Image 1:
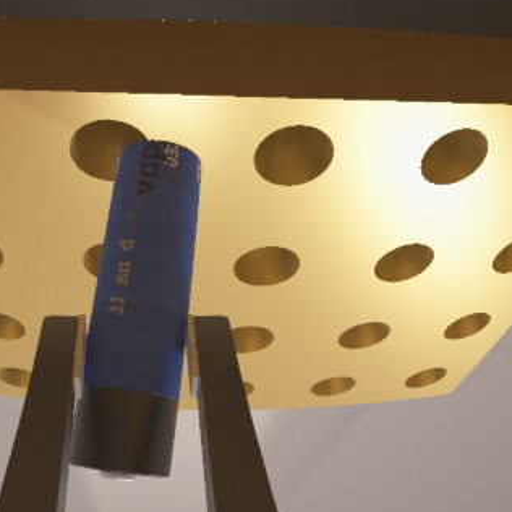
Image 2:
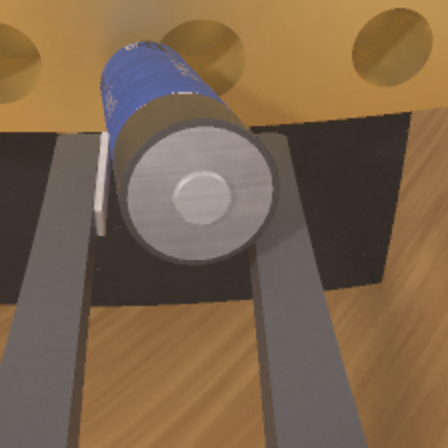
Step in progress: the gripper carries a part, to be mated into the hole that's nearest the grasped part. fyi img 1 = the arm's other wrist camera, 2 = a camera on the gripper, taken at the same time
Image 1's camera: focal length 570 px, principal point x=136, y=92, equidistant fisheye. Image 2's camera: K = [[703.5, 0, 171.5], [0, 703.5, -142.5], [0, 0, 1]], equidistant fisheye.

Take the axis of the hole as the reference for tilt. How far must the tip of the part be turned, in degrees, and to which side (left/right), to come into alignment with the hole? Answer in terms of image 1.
3 degrees, left

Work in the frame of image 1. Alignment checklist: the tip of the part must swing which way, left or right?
left

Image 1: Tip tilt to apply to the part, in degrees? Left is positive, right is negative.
+3°

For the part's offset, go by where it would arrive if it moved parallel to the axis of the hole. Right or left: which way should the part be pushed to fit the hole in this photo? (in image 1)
It should be pushed to the left.

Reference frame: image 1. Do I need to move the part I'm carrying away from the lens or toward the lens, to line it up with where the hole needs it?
I need to move it away from the lens.

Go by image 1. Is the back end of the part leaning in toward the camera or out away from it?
away

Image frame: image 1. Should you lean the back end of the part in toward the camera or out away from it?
toward

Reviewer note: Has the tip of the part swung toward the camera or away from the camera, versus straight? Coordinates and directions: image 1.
The tip has swung 17° toward the camera.
